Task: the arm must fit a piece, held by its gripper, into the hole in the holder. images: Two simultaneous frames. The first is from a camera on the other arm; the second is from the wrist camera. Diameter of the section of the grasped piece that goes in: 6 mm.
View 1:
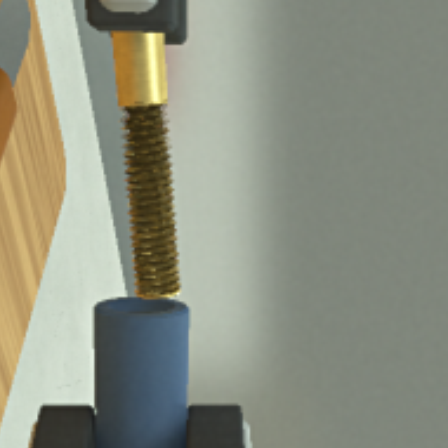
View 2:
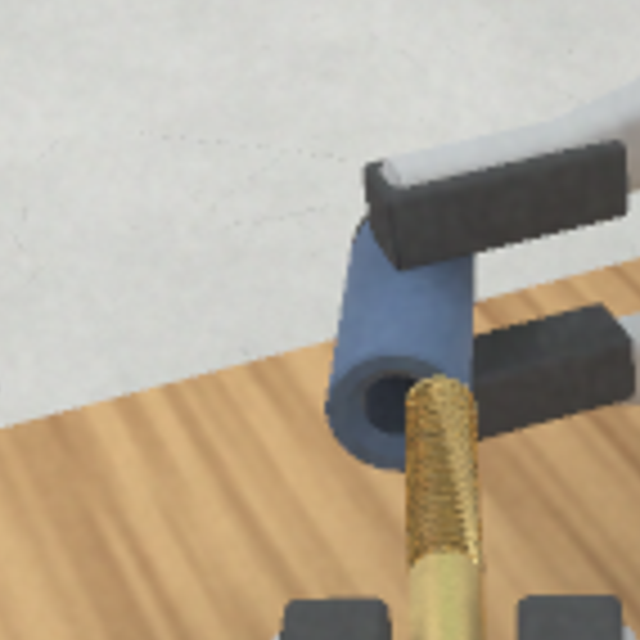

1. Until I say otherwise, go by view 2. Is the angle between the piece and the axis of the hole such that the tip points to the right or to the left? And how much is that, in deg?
4° left
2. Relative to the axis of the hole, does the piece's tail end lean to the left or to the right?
right
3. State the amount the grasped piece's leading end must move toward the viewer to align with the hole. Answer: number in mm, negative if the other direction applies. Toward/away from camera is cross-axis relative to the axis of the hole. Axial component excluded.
-3
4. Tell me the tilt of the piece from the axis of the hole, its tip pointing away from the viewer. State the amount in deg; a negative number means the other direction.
-4
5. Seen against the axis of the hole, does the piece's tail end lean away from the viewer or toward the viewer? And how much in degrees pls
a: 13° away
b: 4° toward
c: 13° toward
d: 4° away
d
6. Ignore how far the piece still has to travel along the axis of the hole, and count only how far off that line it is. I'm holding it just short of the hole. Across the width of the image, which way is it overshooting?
To the right.
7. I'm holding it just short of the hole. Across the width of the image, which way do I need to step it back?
To the left.
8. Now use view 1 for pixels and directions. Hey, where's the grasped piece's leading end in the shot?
(158, 293)
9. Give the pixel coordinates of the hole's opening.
(141, 305)
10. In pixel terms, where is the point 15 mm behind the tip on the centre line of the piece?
(148, 169)
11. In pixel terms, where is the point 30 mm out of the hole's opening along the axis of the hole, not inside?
(141, 54)
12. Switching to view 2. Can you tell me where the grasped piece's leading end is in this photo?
(439, 403)
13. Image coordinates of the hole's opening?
(397, 414)
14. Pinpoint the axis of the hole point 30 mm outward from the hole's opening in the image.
(374, 634)
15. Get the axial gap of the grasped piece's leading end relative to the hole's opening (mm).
2
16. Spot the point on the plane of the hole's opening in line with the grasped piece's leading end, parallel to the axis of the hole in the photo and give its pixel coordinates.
(441, 388)
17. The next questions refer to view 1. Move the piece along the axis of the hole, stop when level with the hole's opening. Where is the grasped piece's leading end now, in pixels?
(158, 312)
